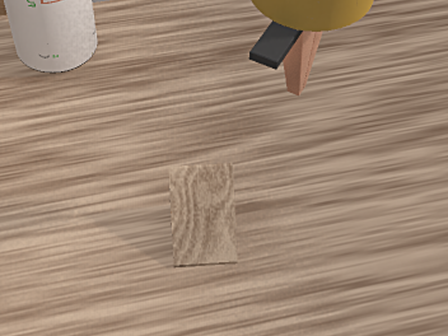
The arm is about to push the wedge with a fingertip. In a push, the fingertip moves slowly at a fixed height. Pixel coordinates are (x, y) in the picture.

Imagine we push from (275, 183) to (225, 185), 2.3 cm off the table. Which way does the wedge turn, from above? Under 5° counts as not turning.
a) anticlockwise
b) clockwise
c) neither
a

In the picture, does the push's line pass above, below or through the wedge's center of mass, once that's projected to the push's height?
Above it

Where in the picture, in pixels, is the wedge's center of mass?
(202, 211)
